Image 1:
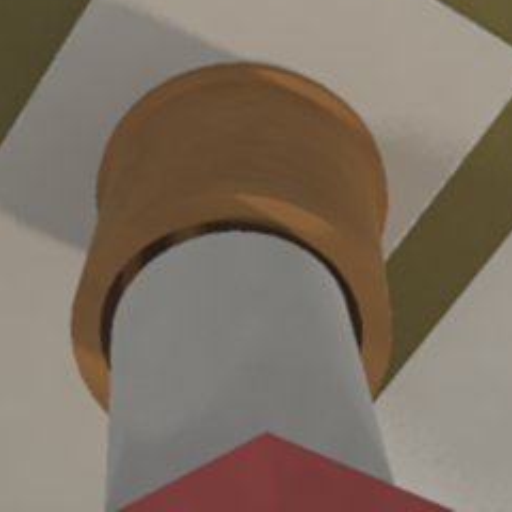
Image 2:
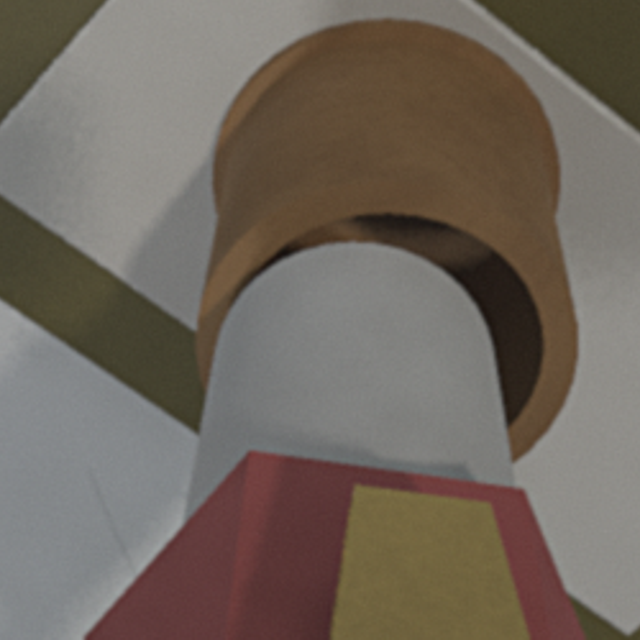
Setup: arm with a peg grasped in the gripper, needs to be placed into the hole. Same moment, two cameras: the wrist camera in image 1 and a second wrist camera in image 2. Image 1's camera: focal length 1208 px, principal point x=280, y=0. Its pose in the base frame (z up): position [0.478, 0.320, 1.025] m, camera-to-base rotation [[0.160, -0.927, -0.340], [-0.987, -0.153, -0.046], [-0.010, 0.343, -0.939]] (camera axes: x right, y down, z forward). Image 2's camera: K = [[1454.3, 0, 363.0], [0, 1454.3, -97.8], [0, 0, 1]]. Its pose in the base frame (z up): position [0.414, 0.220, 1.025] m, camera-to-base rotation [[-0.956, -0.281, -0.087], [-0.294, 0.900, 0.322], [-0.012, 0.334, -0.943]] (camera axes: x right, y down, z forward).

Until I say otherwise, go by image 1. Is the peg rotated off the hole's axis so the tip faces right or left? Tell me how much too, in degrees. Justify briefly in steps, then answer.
Tip at x=231, y=335
20 mm back along its center line: x=244, y=446
If it were straight, that would be at x=222, y=448
The difference has a component of 21.4 px right
At about 9.29 px/mm, that's 21.4 / 9.29 = 2.3 mm
Its back end leans asin(2.3 / 20) = 7° that way, so its tip points left
Answer: Left, 7°
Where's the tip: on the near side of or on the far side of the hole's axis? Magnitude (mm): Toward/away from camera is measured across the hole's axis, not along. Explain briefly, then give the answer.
Image 1: tip at x=231, y=335, hole at x=231, y=336
Image 2: tip at x=354, y=371, hole at x=387, y=349
Let g be the gap along the axis, d the offset away from image 1's camera, and s the offset to the right in image 1
s ≈ 0.0 mm
In image 1 it looks 0.0 mm out along the axis: 0.58 g + 0.81 d = 0.0
In image 2 it looks -3.4 mm across the axis (right is positive): 0.97 d + 0.23 s = -3.4
Solving: g = 4.9 mm, d = -3.5 mm
Answer: Near side, 3.5 mm
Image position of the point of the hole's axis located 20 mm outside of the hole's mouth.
x=222, y=443
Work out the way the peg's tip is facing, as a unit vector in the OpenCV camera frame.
[-0.11, -0.34, 0.94]
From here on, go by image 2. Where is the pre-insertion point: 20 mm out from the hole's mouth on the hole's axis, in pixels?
x=387, y=481
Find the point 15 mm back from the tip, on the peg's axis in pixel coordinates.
x=353, y=457
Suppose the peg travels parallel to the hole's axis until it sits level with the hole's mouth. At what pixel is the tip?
x=355, y=343
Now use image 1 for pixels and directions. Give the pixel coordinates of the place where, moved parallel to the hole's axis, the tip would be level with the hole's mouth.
x=233, y=312
